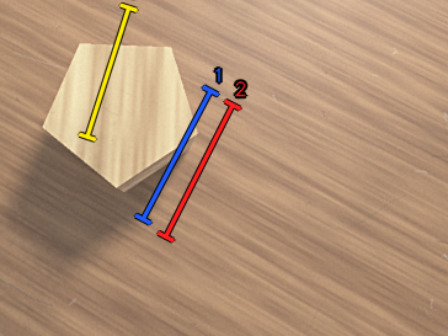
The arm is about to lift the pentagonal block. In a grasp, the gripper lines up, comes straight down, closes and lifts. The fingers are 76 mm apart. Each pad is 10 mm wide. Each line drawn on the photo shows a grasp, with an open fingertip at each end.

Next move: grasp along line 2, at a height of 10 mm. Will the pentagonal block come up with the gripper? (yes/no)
no
